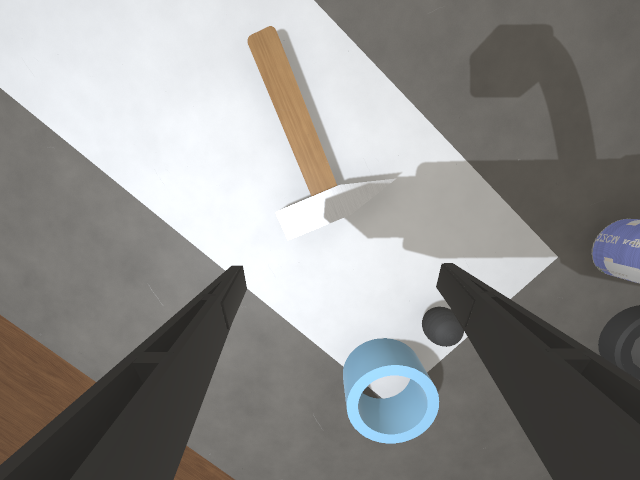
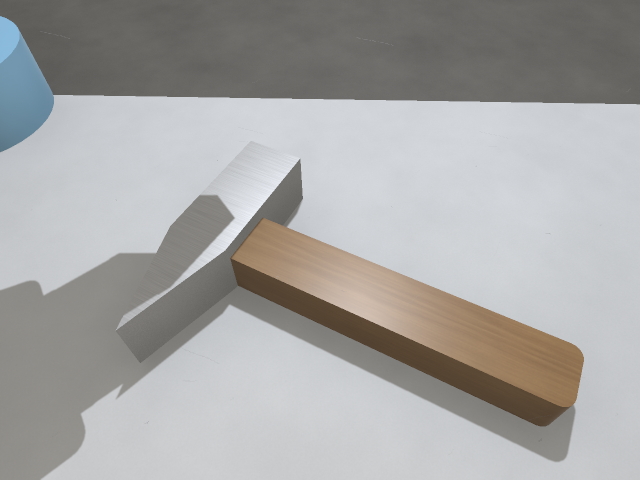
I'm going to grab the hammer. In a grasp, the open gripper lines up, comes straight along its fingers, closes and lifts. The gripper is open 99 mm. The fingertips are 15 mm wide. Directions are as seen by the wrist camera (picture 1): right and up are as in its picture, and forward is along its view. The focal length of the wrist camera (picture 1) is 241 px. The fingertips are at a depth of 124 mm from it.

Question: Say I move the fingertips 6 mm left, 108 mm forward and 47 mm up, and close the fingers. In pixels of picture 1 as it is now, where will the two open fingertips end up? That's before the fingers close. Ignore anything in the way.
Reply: (273, 210) and (376, 209)

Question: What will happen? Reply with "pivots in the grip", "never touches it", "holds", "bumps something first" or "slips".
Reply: never touches it

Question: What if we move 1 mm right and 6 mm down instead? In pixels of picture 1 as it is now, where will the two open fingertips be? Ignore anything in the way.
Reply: (247, 288) and (440, 287)

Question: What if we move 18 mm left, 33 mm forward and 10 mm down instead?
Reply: (233, 285) and (385, 283)
